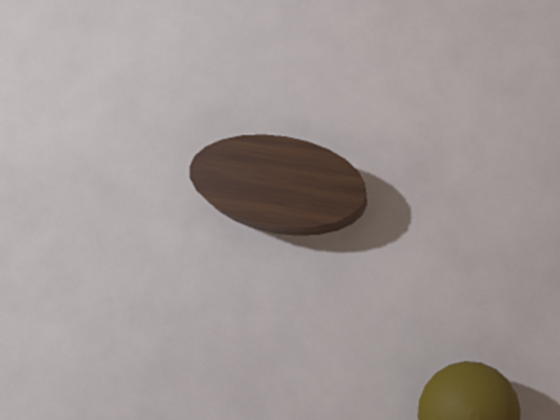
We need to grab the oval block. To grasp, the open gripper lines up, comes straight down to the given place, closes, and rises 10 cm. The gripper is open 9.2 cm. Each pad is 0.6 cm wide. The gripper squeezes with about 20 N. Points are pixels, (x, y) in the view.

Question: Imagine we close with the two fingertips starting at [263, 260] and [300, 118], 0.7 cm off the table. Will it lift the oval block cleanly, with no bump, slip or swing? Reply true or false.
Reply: true
